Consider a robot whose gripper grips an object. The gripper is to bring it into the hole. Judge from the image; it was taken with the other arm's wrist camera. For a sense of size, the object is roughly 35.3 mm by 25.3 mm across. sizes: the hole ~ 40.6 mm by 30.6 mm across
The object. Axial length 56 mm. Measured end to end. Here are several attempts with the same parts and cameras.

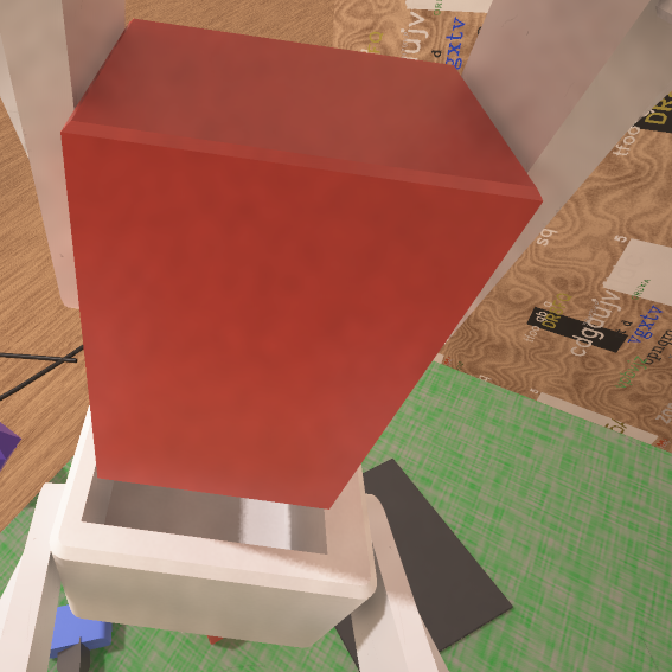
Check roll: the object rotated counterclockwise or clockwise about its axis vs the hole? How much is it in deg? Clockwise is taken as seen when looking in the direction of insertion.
0°

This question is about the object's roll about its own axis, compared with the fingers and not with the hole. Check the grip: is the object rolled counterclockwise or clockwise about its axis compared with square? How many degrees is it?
0°

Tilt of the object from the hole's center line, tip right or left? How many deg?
0°

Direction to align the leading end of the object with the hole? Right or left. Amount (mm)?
0 mm

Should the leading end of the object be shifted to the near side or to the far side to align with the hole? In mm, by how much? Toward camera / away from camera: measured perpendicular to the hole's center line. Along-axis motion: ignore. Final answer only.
0 mm

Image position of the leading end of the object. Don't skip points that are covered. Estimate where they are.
(219, 423)

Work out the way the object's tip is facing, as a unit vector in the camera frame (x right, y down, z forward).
[-0.10, 0.68, 0.72]

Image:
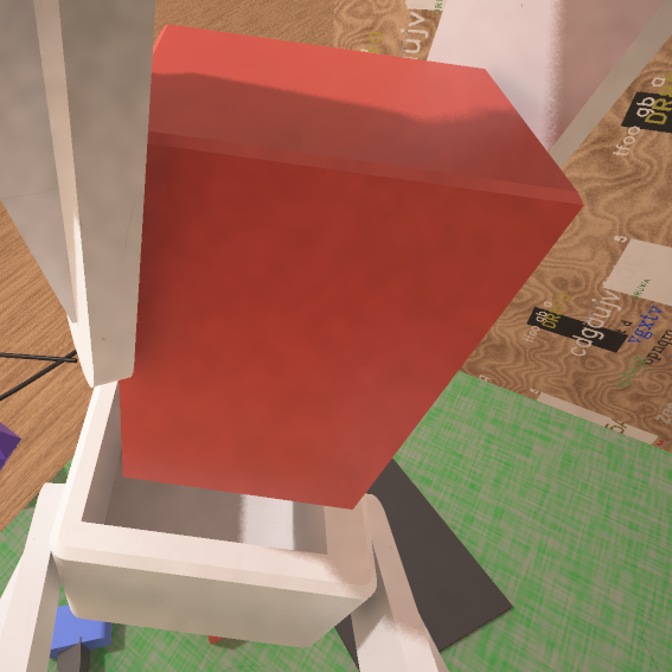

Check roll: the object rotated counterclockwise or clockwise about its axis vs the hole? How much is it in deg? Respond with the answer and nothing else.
Clockwise, 1°

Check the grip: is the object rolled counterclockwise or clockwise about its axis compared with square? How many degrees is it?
Clockwise, 29°

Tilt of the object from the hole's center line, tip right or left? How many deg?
0°

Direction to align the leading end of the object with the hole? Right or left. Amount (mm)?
Left, 4 mm

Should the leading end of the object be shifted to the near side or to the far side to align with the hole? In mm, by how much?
Near side, 1 mm

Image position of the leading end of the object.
(241, 424)

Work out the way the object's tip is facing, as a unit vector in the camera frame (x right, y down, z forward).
[-0.10, 0.68, 0.72]

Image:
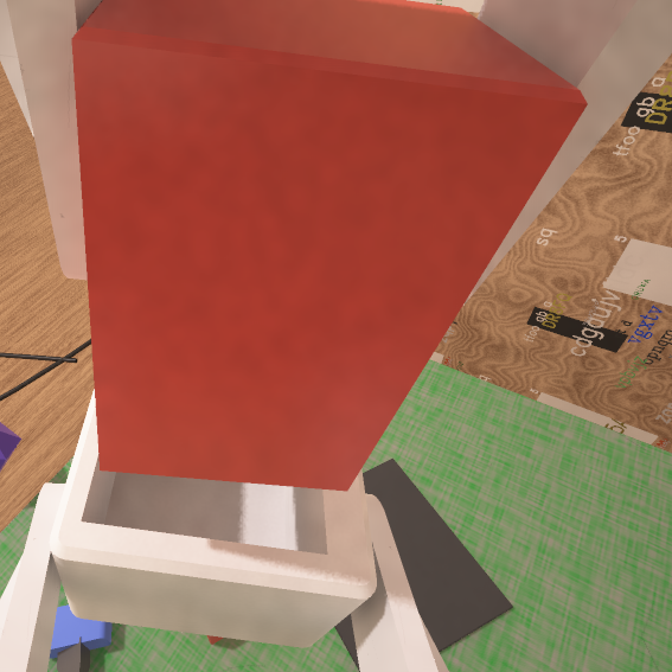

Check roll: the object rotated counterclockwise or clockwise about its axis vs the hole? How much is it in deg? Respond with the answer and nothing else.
Counterclockwise, 3°

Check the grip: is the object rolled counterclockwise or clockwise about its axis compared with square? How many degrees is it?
0°

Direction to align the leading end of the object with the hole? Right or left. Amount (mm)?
0 mm

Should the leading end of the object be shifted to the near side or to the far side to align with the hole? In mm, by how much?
Far side, 1 mm

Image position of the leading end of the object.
(224, 410)

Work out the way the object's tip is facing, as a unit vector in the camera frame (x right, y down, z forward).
[-0.11, 0.72, 0.68]

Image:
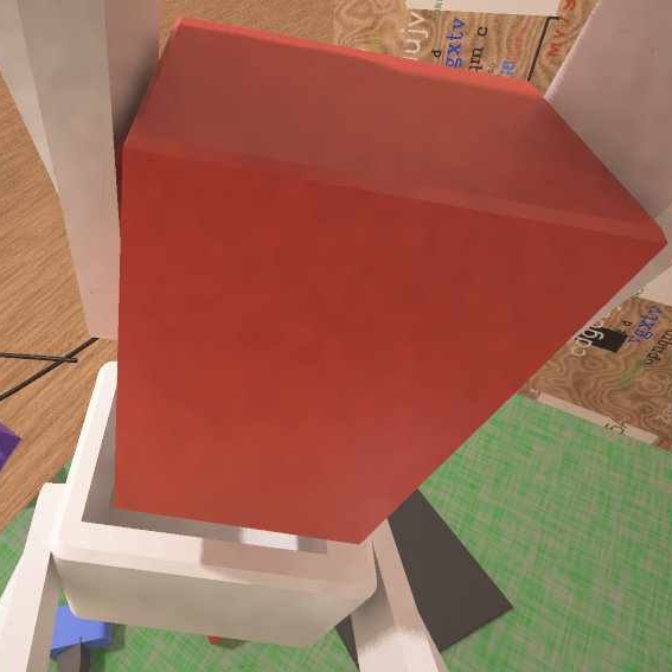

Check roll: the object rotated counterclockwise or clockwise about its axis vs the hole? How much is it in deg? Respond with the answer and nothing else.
0°

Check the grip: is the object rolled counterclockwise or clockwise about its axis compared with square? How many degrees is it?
0°

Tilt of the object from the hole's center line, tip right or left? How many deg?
Left, 2°

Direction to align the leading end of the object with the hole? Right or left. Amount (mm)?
Left, 4 mm

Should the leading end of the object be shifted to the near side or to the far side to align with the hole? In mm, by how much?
Far side, 4 mm

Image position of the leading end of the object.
(240, 448)

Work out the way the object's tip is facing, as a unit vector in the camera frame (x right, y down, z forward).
[-0.14, 0.68, 0.72]

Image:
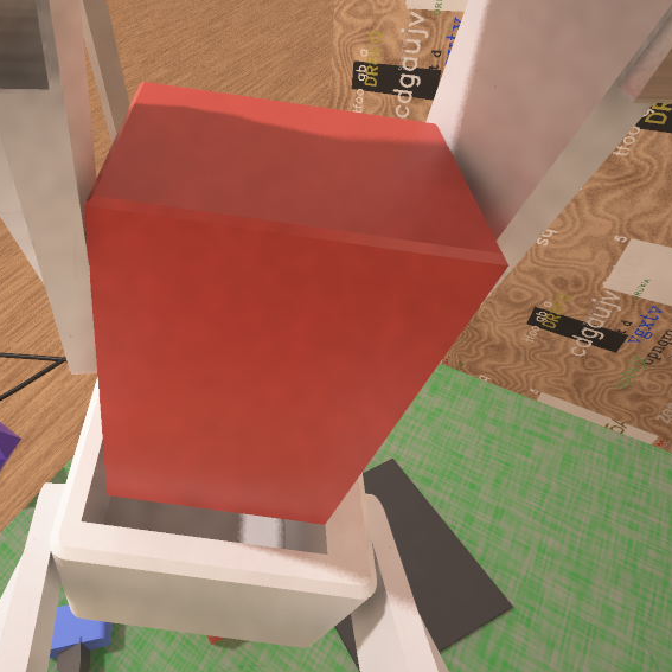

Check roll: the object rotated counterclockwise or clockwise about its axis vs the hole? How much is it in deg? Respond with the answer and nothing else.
0°

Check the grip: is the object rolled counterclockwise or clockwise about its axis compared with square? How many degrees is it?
Clockwise, 12°

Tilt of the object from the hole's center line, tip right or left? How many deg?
0°

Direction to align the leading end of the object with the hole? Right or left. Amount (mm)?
Left, 1 mm

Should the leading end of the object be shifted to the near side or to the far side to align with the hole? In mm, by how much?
0 mm

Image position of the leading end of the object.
(221, 442)

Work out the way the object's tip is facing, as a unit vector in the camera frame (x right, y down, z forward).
[-0.10, 0.69, 0.72]

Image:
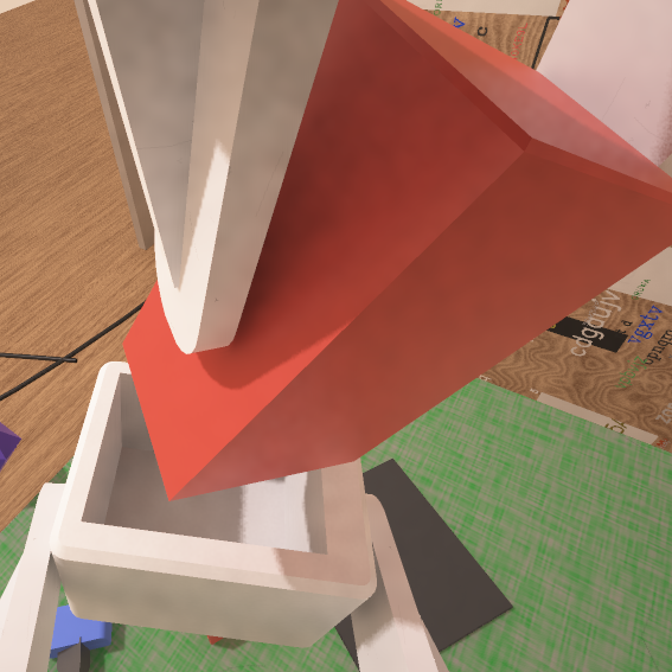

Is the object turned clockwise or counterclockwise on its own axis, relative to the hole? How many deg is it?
Counterclockwise, 27°

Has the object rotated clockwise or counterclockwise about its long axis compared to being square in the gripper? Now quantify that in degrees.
Counterclockwise, 1°

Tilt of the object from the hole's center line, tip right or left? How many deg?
Left, 19°

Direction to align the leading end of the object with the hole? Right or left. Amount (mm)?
Left, 3 mm

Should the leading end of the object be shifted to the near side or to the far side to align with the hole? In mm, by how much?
Near side, 1 mm

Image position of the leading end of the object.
(240, 406)

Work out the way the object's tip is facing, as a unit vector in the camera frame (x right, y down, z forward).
[-0.42, 0.61, 0.66]

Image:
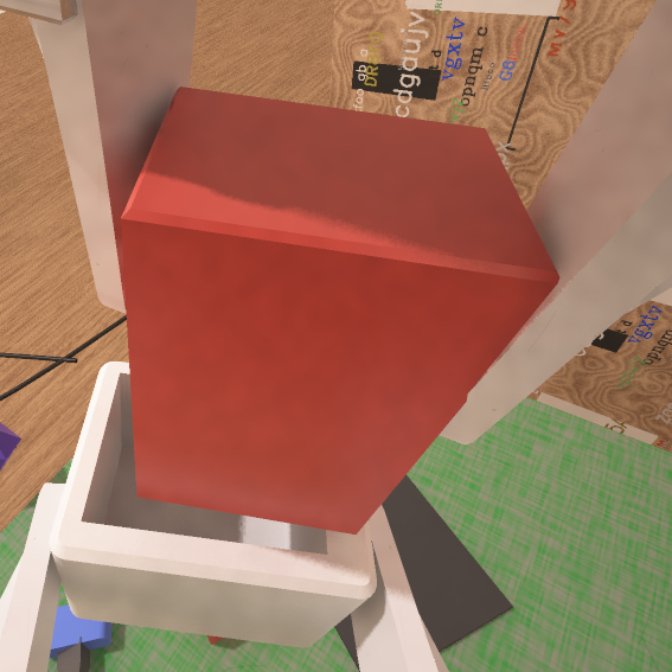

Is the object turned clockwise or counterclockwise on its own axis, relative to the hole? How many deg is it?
Clockwise, 3°

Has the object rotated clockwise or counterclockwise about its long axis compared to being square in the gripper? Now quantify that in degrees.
Counterclockwise, 15°

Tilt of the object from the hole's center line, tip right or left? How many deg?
Right, 1°

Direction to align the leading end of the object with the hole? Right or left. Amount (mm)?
Left, 6 mm

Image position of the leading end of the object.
(251, 446)

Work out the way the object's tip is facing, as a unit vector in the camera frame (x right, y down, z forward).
[-0.07, 0.67, 0.74]

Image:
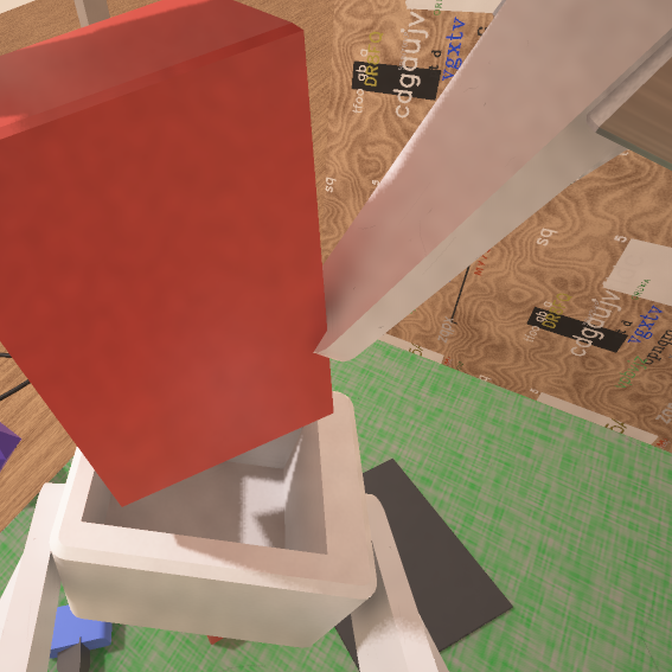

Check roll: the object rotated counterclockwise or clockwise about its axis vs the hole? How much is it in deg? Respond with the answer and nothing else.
Counterclockwise, 25°

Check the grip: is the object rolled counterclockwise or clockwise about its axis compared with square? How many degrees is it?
Counterclockwise, 24°

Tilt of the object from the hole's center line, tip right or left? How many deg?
Right, 19°

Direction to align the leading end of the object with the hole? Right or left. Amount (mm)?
Right, 3 mm

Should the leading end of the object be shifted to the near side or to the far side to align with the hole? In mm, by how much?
Near side, 3 mm

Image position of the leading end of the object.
(204, 401)

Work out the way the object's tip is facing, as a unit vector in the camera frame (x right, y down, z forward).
[0.22, 0.70, 0.68]
